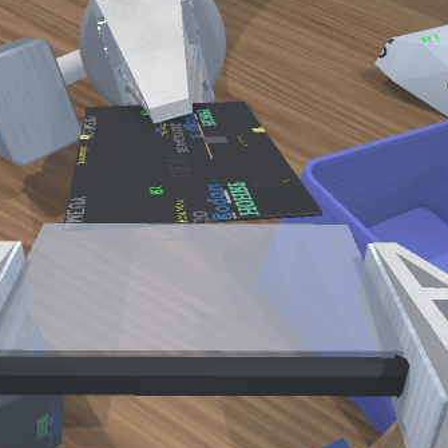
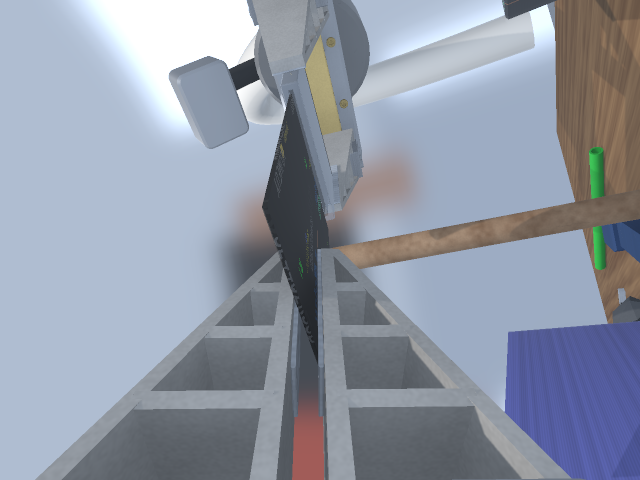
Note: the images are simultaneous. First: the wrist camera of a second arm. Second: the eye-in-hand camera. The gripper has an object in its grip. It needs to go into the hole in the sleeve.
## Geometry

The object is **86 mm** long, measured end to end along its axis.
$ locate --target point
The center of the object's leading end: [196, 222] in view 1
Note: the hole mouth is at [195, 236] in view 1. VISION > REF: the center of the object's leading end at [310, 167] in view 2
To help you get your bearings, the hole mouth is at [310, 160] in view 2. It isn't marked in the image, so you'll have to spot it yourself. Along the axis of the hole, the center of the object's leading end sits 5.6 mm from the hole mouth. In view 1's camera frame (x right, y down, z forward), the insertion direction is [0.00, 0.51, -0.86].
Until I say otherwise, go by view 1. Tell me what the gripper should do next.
Swing the object's tail end 8° to the right and 2° nearer to the camera, pivoting on its tip. Then slide it straight in.

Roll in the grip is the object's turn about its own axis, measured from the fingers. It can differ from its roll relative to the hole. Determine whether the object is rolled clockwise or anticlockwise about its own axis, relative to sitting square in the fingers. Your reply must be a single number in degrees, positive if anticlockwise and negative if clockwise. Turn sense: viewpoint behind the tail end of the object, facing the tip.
14

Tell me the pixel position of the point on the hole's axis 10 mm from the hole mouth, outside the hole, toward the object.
[196, 211]

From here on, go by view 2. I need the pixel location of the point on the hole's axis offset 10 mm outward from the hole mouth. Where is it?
[310, 173]

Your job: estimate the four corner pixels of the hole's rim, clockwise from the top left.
[289, 94], [293, 93], [327, 214], [324, 214]

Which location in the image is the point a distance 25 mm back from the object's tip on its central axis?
[309, 195]

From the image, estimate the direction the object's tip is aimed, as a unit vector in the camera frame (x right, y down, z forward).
[-0.01, -0.51, 0.86]

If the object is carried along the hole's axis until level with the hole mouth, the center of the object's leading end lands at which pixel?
[310, 160]

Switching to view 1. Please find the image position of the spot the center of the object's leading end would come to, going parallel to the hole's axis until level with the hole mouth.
[196, 236]

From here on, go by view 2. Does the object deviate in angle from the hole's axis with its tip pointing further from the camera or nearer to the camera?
further

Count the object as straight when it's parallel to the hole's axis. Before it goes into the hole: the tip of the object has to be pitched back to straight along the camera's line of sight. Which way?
Toward the lens
